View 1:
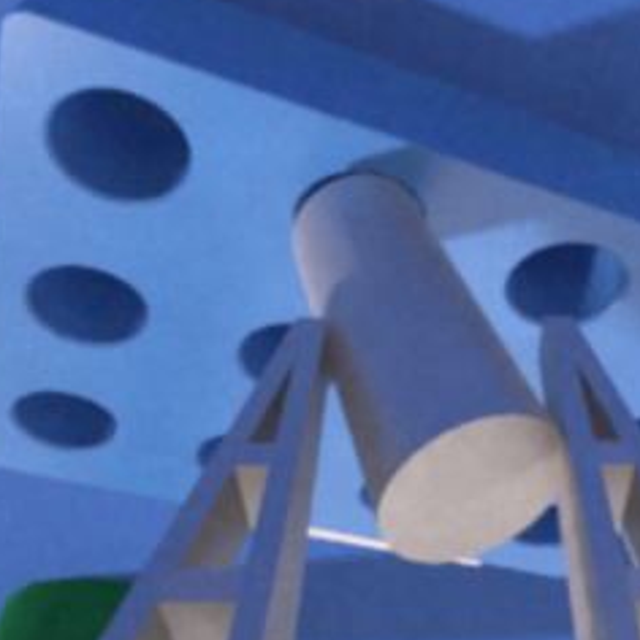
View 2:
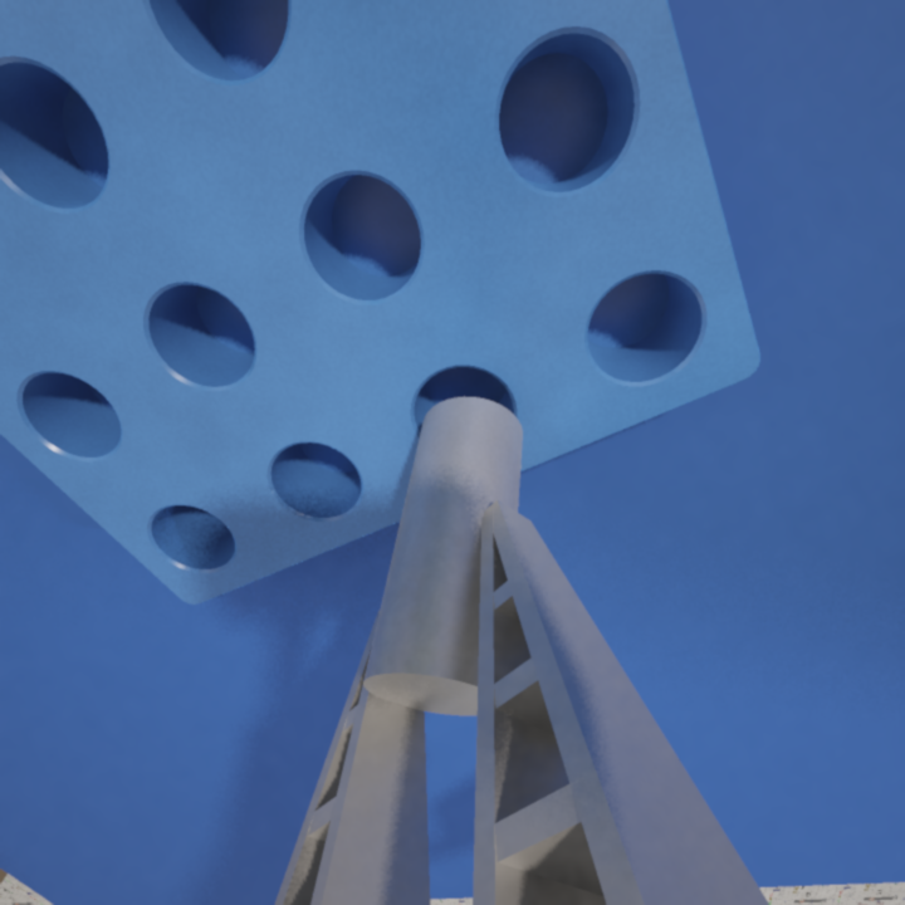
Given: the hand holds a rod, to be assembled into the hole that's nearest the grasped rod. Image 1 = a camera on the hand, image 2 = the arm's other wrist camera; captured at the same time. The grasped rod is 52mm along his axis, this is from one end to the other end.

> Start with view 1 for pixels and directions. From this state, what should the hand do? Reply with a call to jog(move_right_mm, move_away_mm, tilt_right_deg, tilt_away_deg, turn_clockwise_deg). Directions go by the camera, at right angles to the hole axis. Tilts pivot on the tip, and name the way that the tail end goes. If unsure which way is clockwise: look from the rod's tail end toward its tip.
jog(0.4, 2.5, -17, 12, 0)
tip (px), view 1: [357, 231]
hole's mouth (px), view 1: [360, 224]
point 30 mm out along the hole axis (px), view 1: [343, 368]
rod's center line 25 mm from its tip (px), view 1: [401, 327]
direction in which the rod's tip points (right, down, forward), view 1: [-0.33, -0.45, 0.83]
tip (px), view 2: [472, 432]
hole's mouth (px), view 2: [463, 415]
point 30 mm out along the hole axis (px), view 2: [457, 496]
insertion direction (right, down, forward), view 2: [0.05, -0.51, 0.86]
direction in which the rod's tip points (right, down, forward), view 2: [0.13, -0.77, 0.62]
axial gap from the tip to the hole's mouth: 4.8 mm
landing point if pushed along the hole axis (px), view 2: [472, 422]
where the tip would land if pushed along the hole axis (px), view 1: [359, 212]
